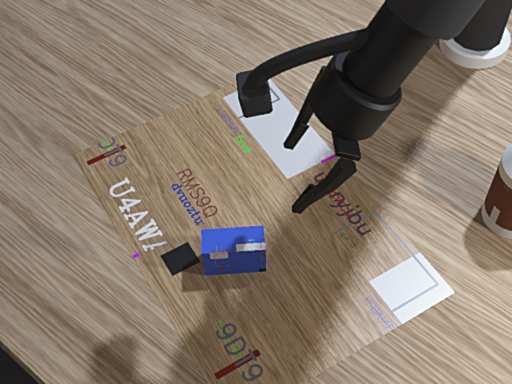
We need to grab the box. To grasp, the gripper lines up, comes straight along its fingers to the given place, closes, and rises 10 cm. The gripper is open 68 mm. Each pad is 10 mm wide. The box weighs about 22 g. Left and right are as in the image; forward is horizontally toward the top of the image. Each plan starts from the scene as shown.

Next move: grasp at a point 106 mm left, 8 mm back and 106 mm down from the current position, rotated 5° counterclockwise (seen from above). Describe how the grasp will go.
The fingers miss it, and close on air.

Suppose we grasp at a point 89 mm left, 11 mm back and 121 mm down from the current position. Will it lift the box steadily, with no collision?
Yes.

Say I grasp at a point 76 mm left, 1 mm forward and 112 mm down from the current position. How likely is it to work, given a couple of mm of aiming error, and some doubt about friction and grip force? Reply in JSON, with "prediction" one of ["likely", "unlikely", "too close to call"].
{"prediction": "likely"}

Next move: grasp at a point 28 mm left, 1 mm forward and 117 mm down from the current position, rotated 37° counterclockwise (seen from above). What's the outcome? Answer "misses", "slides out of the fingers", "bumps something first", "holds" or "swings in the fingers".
slides out of the fingers

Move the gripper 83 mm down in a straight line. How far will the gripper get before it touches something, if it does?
All the way

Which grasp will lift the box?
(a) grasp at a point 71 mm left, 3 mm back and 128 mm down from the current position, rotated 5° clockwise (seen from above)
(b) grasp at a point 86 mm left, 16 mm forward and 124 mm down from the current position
(a)

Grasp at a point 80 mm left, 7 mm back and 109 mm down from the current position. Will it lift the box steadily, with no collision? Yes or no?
Yes

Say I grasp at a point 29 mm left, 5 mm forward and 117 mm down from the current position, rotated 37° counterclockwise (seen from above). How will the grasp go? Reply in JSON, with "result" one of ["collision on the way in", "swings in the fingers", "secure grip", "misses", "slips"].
{"result": "slips"}

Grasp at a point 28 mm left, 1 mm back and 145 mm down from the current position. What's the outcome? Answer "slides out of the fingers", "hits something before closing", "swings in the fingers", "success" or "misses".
hits something before closing

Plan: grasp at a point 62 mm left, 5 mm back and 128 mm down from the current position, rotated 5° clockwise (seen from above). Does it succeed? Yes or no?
Yes

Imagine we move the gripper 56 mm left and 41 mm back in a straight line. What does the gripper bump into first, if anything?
Nothing

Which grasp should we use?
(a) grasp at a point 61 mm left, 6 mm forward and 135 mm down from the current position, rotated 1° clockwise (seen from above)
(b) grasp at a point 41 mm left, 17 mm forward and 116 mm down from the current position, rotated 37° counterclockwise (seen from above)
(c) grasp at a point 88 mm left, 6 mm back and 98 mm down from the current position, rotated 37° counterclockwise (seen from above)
(a)
